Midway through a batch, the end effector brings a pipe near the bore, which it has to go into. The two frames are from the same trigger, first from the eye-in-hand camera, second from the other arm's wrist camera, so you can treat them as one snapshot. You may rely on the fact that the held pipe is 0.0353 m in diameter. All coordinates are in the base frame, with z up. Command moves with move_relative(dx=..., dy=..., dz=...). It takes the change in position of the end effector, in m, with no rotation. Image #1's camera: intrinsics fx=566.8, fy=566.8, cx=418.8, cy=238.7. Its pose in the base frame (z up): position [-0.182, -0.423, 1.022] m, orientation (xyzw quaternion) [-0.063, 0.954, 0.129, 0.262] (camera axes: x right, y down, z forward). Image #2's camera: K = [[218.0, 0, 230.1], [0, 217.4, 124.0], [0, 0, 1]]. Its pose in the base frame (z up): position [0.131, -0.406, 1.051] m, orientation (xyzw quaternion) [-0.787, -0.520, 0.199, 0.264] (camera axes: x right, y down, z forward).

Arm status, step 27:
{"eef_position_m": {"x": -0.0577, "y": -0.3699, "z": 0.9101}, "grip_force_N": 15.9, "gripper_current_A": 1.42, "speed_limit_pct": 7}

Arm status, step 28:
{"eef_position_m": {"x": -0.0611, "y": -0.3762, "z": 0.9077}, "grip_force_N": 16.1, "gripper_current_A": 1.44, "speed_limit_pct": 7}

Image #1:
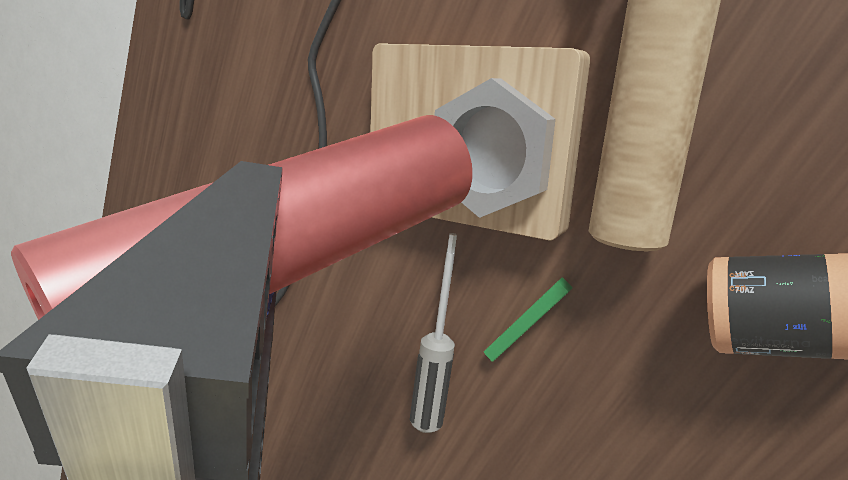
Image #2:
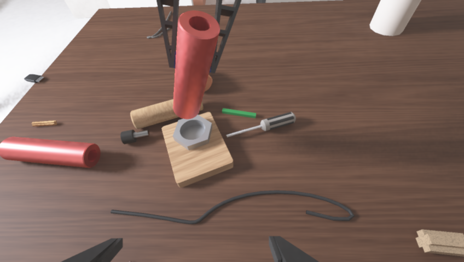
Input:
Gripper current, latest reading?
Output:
1.44 A
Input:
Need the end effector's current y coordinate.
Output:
-0.3762 m
